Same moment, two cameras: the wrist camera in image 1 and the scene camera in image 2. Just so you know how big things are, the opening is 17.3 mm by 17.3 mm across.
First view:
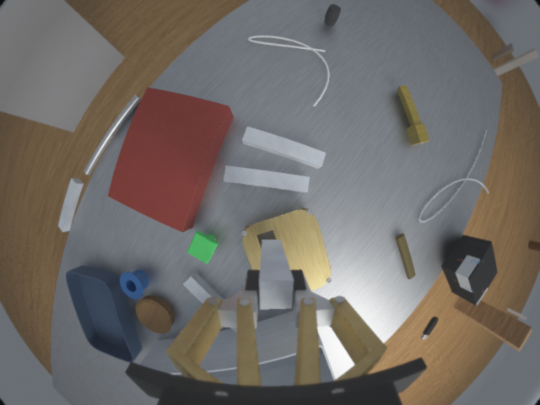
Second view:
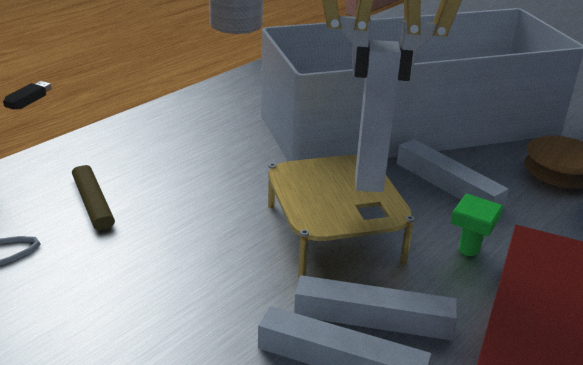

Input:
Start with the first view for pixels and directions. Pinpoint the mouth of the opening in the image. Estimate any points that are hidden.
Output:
(267, 240)

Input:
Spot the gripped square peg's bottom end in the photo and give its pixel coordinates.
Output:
(271, 248)

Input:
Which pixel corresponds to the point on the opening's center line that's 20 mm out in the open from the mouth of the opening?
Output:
(267, 245)

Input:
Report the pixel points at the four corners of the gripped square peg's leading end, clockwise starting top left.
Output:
(262, 239), (280, 239), (280, 256), (262, 257)

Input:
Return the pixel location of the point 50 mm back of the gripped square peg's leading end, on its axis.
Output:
(273, 267)

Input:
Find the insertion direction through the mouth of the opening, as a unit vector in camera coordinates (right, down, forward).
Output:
[-0.02, -0.05, 1.00]

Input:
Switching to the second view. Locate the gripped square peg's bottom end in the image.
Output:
(368, 184)

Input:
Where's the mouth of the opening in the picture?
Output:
(372, 210)

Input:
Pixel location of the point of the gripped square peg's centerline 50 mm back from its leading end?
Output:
(377, 113)

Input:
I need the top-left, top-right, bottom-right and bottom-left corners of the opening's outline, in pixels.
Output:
(354, 204), (379, 201), (389, 216), (363, 220)

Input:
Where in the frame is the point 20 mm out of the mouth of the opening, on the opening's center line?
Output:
(375, 184)

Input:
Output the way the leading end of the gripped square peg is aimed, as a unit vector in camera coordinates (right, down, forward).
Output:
[-0.04, 0.84, 0.54]

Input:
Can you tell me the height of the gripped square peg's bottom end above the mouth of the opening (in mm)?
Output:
17.5 mm

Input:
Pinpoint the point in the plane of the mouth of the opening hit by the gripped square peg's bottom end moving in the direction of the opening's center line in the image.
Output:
(366, 207)

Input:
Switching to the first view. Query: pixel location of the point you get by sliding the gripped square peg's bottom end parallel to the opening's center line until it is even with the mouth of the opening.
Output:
(270, 243)

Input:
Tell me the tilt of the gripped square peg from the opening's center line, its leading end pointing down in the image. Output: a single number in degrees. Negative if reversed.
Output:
0

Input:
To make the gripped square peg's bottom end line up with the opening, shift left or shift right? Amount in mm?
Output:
left, 3.4 mm

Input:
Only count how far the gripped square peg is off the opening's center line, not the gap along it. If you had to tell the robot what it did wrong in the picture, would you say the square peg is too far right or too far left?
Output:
I'd say it's too far right.

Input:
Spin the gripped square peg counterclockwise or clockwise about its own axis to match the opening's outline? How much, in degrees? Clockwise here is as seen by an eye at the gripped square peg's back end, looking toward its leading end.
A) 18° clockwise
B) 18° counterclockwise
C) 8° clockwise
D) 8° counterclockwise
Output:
B

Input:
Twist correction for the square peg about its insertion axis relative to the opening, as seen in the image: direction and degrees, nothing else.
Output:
counterclockwise 18°

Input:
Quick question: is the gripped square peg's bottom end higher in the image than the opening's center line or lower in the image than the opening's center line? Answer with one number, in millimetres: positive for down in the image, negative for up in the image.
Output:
3.3

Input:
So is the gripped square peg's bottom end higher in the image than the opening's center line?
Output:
no
